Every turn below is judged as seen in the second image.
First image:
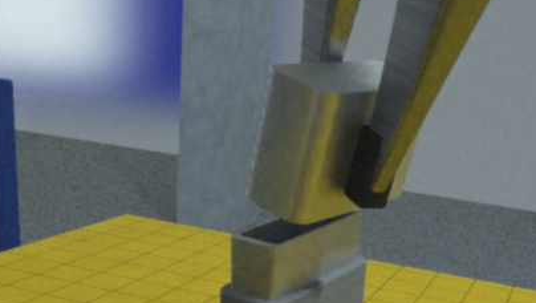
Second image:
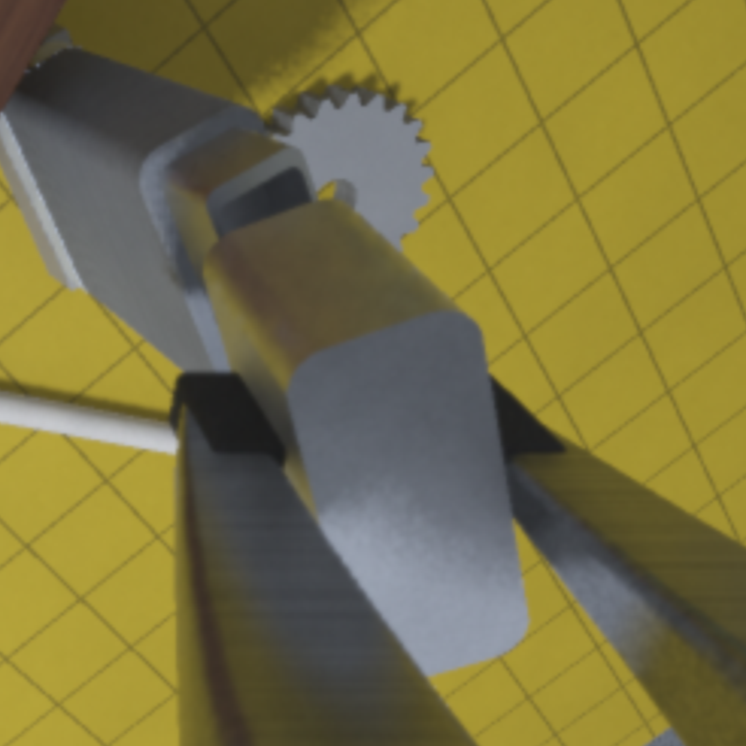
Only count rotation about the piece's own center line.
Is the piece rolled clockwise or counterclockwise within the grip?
Counterclockwise
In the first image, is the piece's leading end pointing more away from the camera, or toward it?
Away
